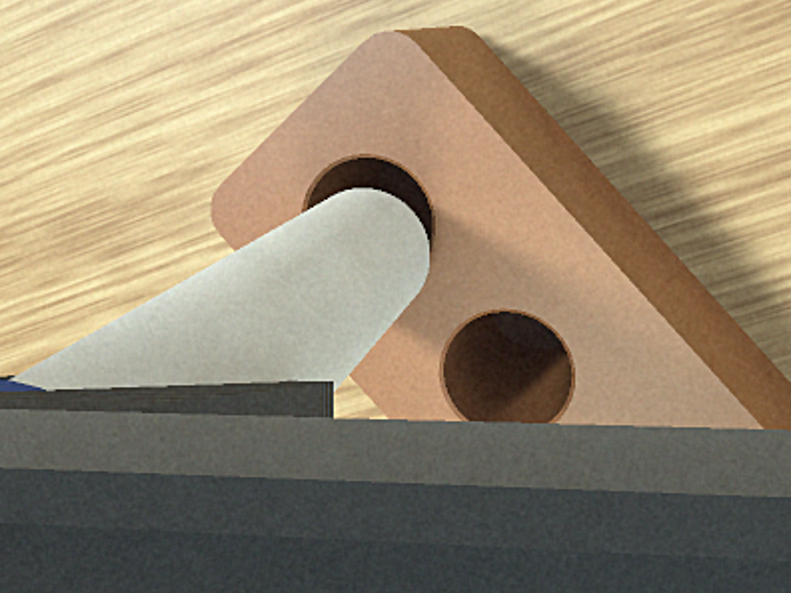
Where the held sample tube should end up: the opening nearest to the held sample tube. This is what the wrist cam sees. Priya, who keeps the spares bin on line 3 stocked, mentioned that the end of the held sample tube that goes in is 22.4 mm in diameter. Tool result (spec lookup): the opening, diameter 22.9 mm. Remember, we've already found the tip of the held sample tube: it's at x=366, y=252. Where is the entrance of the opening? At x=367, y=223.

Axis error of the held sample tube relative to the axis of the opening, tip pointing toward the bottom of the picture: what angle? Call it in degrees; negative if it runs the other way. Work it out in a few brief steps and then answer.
Tip at x=366, y=252
50 mm back along its center line: x=269, y=332
If it were straight, that would be at x=269, y=332
The difference has a component of 0.0 px toward the bottom of the picture
At about 7.55 px/mm, that's 0.0 / 7.55 = 0.0 mm
Its back end leans asin(0.0 / 50) = 0° that way
Answer: 0
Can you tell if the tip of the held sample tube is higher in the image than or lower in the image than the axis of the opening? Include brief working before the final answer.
Tip at x=366, y=252, opening at x=367, y=223
Gap along the axis ≈ 6.4 mm
Pushed straight in, it lands at x=375, y=244
Its miss has a component of 21.6 px toward the bottom of the picture
Scale that way ≈ 5.6 px/mm
Offset = 21.6 / 5.6 = 3.9 mm
Answer: Lower
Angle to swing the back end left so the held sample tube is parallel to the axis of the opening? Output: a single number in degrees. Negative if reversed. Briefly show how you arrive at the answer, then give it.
Tip at x=366, y=252
50 mm back along its center line: x=269, y=332
If it were straight, that would be at x=269, y=332
The difference has a component of 0.0 px right
At about 7.5 px/mm, that's 0.0 / 7.5 = 0.0 mm
Its back end leans asin(0.0 / 50) = 0° that way
Answer: 0
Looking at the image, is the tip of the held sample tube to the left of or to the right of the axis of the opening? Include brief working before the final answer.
Tip at x=366, y=252, opening at x=367, y=223
Gap along the axis ≈ 6.4 mm
Pushed straight in, it lands at x=375, y=244
Its miss has a component of 7.8 px right
Scale that way ≈ 5.55 px/mm
Offset = 7.8 / 5.55 = 1.4 mm
Answer: Right
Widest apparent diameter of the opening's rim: 131 px
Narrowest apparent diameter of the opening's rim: 123 px
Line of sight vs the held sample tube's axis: 19 deg
